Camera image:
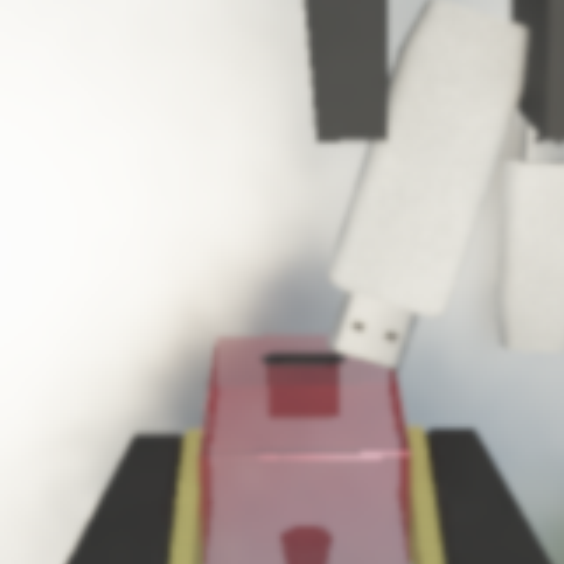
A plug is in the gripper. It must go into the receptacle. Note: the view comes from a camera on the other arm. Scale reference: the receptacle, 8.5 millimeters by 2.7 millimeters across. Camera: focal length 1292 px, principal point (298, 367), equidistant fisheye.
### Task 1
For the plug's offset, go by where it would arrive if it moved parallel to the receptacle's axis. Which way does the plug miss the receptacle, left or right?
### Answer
right

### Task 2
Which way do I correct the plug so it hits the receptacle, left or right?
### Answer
left

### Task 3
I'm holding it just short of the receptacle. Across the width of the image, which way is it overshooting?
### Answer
To the right.

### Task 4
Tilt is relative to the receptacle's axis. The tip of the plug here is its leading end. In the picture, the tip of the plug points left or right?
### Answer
left

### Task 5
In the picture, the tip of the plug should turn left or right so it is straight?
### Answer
right

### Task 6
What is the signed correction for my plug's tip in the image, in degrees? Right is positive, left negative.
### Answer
18.2°

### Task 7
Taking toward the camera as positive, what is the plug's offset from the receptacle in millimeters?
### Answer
11.8 mm

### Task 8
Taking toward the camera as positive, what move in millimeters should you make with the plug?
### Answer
-11.8 mm

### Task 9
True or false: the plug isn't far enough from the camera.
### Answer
True

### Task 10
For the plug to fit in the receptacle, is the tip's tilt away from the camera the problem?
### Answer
No

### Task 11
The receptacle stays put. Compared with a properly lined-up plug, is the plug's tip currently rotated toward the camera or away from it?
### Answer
The tip is rotated 9.2° toward the camera.
